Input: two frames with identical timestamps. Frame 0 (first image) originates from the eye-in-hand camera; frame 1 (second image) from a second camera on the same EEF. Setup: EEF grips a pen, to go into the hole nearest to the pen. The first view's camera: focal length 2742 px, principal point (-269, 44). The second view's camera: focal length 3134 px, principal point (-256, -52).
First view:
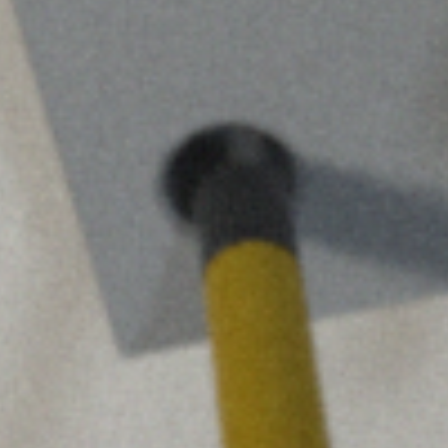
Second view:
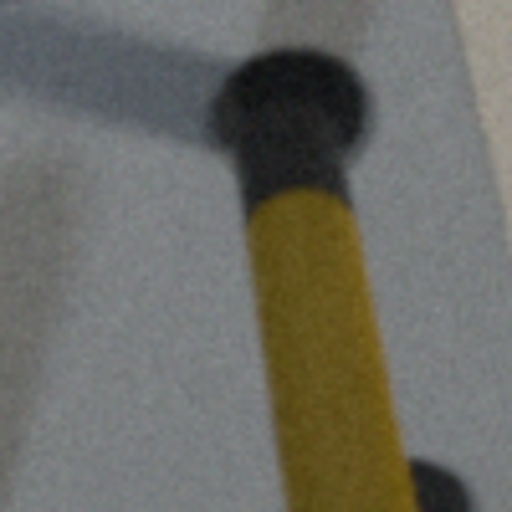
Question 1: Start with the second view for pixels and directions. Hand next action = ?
It's lined up and straight, so slide it straight in.
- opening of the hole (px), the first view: (231, 185)
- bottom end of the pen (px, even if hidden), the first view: (241, 194)
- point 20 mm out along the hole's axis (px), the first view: (251, 340)
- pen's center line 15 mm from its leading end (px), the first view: (257, 309)
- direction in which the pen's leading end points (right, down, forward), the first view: [0.08, -0.50, 0.86]
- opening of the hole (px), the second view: (291, 118)
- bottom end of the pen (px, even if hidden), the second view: (284, 138)
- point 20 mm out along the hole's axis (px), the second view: (322, 290)
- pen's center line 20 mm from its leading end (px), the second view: (315, 313)
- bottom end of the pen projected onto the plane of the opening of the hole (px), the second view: (282, 123)
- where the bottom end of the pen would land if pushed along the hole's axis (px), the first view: (239, 181)
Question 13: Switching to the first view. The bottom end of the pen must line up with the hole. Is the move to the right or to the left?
left
